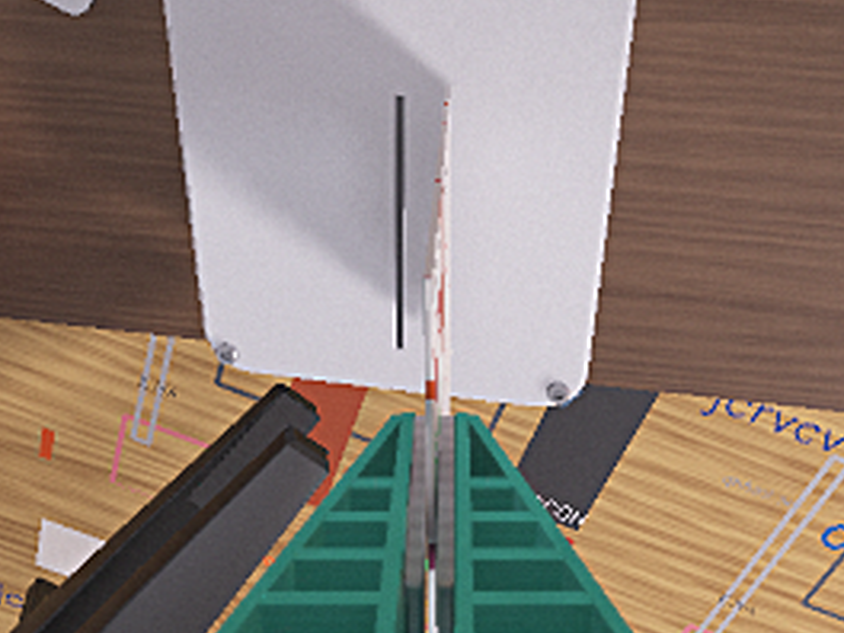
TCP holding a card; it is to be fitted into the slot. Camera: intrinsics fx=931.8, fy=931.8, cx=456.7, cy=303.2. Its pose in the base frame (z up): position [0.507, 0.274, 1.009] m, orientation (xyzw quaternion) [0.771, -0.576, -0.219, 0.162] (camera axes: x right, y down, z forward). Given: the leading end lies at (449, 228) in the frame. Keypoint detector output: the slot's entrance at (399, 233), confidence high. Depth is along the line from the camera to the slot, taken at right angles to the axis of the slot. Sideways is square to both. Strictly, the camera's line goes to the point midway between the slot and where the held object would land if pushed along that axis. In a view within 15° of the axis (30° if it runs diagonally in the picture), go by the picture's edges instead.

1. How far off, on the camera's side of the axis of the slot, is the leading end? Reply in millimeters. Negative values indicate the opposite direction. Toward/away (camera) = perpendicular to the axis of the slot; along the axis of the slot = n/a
6.6
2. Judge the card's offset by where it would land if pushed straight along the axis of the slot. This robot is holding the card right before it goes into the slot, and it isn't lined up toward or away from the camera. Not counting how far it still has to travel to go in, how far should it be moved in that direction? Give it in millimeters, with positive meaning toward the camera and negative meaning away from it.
-6.6 mm
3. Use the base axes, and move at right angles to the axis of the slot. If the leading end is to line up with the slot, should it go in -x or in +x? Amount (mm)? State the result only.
5.5 mm -x
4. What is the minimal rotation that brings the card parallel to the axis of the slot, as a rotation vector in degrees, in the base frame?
[-6, -7, 0]
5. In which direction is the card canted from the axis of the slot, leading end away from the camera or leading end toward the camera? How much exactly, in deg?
8.0° away
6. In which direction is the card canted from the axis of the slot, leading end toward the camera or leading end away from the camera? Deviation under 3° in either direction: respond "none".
away
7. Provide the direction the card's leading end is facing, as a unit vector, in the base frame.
[-0.13, 0.11, -0.99]
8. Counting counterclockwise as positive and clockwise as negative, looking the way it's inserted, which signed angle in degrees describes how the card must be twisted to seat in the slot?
-2.4°
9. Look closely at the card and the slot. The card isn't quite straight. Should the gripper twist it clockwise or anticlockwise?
clockwise
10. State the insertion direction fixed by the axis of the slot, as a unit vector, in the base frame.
[0.00, 0.00, -1.00]
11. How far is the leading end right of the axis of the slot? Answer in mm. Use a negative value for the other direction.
8.4
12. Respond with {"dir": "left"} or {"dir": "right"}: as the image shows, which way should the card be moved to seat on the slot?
{"dir": "left"}
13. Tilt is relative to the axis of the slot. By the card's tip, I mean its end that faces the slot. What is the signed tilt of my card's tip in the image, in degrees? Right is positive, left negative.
-5.3°
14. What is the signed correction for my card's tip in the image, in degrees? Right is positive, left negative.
5.3°
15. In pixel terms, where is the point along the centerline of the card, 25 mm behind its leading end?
(445, 281)
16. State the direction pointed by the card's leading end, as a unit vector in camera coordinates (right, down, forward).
[0.01, -0.42, 0.91]
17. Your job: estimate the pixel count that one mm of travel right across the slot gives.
5.1
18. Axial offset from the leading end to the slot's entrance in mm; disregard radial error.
2.7 mm
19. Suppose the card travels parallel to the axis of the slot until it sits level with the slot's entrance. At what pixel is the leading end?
(451, 222)
